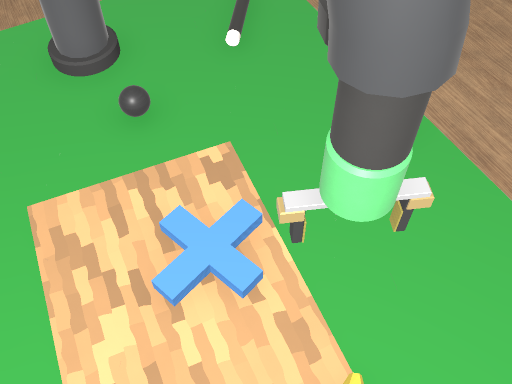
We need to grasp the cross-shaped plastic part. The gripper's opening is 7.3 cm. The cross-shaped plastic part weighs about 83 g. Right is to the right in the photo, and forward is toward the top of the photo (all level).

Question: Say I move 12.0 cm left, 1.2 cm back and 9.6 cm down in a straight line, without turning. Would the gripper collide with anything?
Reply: Yes.
